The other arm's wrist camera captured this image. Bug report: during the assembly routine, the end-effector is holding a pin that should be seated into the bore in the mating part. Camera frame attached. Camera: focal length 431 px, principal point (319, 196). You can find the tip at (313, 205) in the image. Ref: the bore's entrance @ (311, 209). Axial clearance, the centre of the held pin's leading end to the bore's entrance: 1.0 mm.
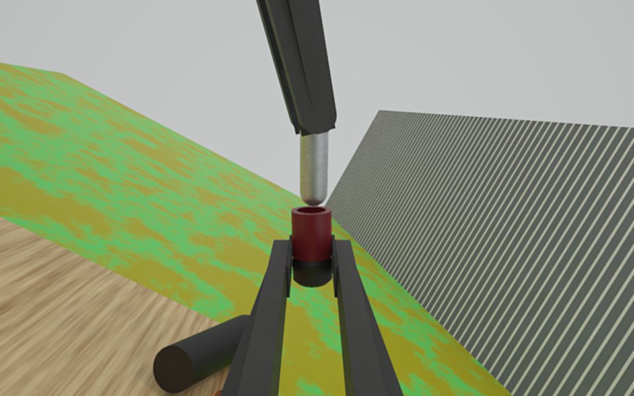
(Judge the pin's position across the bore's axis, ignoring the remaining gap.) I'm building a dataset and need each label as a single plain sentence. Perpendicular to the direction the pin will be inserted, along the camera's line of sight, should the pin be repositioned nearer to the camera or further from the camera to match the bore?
It should be repositioned nearer to the camera.
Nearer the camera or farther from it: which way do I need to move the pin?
Nearer the camera.
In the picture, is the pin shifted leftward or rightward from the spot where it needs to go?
It's shifted rightward.
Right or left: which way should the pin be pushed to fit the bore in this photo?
It should be pushed to the left.
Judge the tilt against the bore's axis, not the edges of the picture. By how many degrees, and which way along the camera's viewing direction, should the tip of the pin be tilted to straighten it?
5° toward the camera
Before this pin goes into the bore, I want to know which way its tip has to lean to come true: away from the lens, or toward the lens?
Toward the lens
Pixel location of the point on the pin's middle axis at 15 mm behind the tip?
(314, 159)
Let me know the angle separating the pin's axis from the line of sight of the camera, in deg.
73
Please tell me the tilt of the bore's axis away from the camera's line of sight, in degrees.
77
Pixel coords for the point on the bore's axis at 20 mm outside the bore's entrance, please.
(310, 146)
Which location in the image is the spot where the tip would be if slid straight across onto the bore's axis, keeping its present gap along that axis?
(311, 207)
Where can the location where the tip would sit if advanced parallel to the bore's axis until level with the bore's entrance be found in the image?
(313, 208)
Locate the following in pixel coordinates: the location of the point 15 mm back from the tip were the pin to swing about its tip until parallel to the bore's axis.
(312, 158)
